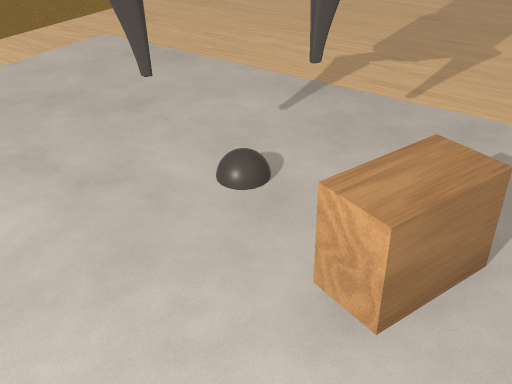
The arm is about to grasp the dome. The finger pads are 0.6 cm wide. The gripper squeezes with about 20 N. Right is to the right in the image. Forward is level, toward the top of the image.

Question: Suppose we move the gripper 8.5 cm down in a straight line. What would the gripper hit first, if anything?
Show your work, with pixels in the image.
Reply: Path of the gripper's tip: (233, 68) to (238, 200)
Height above the table: 6.6 cm to -1.9 cm
After 6.7 cm, a finger hits the table at (164, 181).
Answer: The table
